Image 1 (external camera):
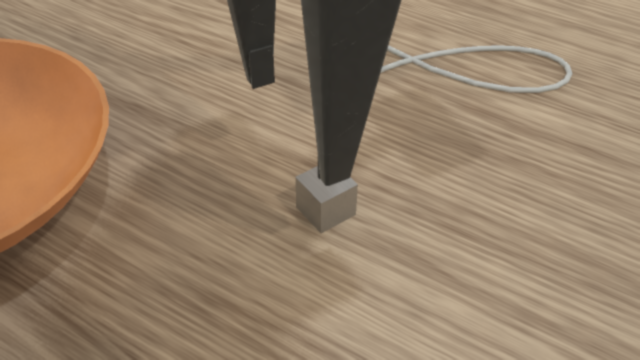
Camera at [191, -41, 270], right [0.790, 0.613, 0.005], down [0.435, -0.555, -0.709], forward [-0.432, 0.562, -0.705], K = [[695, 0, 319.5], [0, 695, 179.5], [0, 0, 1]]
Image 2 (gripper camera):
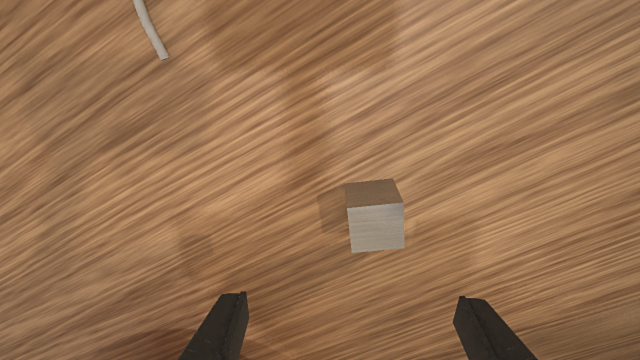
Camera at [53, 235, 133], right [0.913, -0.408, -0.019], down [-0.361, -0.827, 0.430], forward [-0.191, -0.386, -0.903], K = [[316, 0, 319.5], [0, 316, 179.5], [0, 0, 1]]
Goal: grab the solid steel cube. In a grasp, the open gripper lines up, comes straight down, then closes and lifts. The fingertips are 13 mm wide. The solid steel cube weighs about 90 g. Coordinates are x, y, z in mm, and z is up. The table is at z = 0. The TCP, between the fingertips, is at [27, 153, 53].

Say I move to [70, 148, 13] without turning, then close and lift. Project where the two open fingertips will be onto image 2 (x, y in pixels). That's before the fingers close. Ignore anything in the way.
[359, 209] and [522, 212]

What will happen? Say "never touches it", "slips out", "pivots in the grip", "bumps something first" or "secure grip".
bumps something first

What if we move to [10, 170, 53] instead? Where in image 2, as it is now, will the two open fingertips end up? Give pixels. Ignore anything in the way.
[177, 283] and [390, 287]

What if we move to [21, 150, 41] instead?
[245, 288] and [430, 292]
